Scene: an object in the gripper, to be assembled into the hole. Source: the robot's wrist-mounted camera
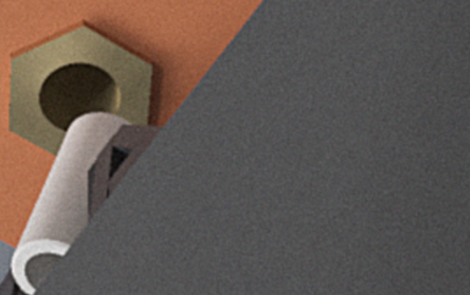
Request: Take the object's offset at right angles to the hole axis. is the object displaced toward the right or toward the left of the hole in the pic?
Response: toward the right

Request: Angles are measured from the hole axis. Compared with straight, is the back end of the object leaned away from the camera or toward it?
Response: Away from the camera

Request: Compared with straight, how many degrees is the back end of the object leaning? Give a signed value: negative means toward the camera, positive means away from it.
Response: +7.9°

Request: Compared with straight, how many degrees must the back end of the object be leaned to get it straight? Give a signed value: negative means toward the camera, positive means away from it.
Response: -7.9°

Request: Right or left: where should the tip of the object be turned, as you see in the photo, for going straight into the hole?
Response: left

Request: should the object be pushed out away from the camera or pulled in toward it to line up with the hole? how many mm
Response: pulled in toward the camera, 1.9 mm

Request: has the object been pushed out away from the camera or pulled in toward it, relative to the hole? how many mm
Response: pushed out away from the camera, 1.9 mm
